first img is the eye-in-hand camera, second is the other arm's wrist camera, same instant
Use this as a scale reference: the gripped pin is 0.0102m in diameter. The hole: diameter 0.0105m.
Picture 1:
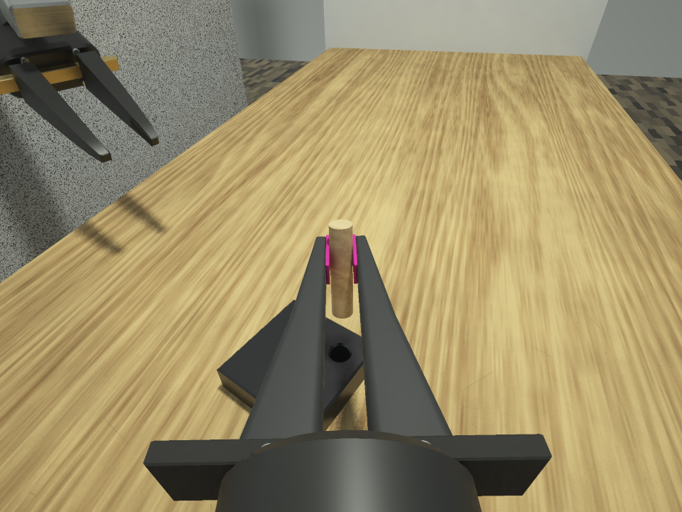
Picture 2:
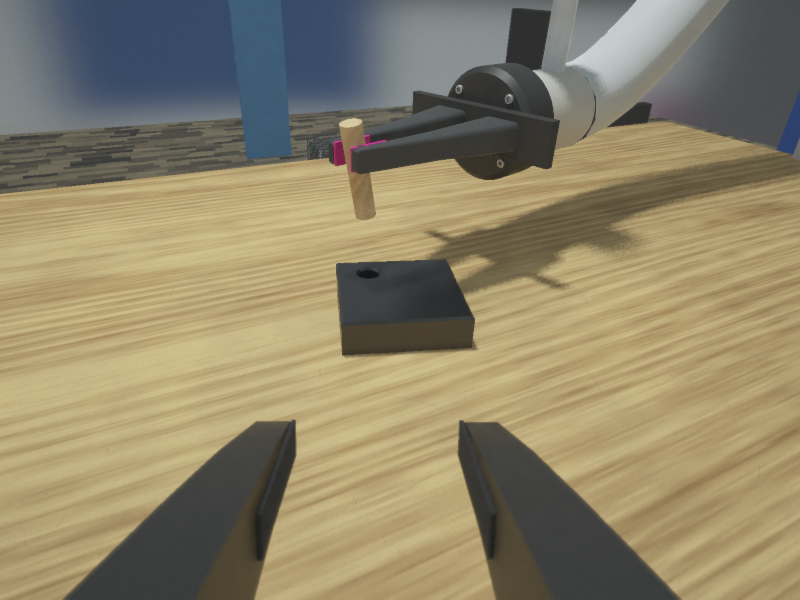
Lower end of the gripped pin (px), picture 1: (342, 312)
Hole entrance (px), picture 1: (340, 352)
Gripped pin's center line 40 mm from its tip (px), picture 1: (340, 236)
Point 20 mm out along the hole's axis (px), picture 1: (339, 328)
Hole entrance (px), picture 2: (368, 272)
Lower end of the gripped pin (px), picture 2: (365, 214)
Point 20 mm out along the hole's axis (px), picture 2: (368, 237)
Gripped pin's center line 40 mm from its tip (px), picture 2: (352, 136)
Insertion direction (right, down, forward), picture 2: [-0.03, 0.86, 0.51]
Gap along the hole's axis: 32 mm
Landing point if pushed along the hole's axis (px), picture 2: (365, 271)
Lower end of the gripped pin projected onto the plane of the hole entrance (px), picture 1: (343, 352)
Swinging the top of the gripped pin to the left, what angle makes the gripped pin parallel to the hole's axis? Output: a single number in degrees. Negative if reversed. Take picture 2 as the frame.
-8
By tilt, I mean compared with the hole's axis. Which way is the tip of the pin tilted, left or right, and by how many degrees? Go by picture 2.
Right, 8 degrees
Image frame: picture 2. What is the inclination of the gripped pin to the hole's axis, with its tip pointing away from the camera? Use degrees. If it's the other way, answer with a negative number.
7
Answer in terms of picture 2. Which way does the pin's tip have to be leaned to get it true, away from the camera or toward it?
Toward
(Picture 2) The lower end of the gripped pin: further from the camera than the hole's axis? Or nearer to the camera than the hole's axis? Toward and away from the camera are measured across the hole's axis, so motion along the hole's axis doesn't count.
Further
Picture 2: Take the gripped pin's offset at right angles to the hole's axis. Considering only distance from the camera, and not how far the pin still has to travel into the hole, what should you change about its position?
Move it closer to the camera
